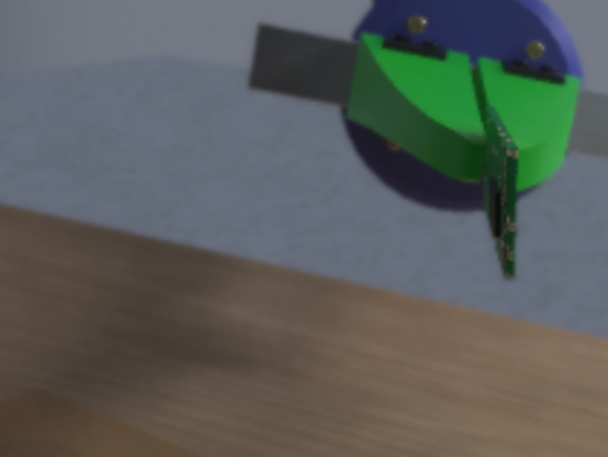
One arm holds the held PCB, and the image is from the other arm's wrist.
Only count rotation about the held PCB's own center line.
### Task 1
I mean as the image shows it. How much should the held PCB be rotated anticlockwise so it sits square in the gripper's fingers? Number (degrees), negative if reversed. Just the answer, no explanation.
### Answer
-10
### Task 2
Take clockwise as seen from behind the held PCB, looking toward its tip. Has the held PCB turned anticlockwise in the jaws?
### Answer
No
